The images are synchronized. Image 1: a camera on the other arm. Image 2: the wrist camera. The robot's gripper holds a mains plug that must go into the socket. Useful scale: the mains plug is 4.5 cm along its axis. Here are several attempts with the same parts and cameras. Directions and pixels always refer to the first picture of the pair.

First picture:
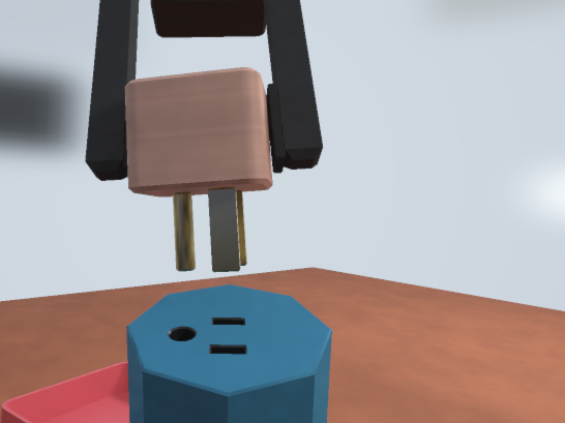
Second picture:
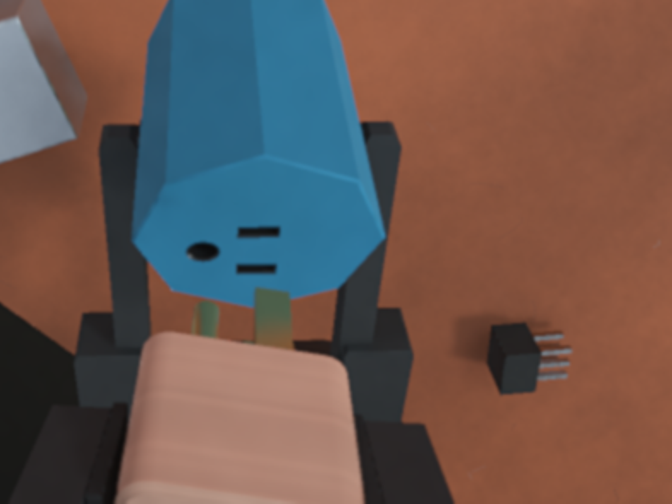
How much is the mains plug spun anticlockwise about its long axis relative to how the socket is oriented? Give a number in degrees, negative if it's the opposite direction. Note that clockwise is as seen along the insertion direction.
-8
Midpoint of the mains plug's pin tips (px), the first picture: (209, 269)
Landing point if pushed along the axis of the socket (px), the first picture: (209, 327)

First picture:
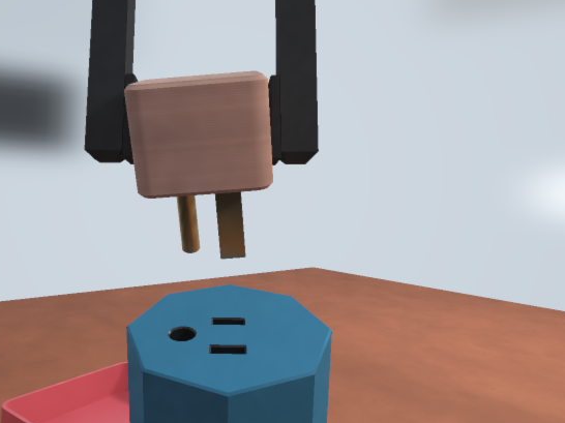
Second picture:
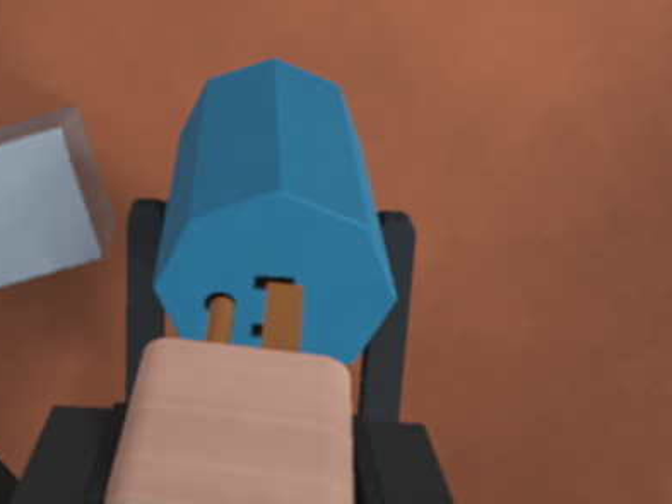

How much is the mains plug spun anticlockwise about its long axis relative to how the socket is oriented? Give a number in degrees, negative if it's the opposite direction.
1
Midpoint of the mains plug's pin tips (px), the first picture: (213, 248)
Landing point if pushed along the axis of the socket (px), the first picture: (213, 305)
